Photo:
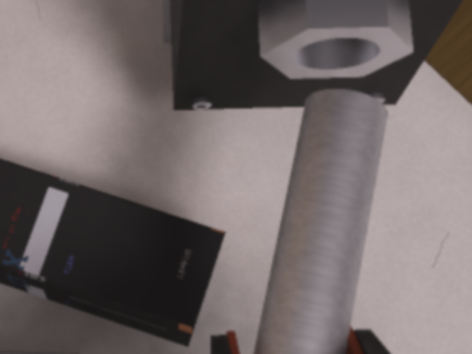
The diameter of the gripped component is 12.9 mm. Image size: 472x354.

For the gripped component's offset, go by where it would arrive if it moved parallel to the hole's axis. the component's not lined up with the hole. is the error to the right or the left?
to the right

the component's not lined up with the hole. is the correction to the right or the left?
to the left

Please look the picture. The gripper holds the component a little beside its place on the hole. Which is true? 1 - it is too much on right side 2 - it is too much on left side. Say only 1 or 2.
1

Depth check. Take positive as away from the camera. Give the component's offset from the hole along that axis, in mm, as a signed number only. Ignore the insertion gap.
-3

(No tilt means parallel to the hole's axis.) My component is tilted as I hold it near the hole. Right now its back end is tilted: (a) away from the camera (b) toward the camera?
b

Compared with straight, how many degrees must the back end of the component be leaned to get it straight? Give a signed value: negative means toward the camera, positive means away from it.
+9.1°

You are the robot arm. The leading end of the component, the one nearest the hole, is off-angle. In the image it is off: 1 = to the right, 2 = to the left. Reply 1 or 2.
1

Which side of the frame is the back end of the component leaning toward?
Left

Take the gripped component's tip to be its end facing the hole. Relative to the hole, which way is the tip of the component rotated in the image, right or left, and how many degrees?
Right, 13.2 degrees
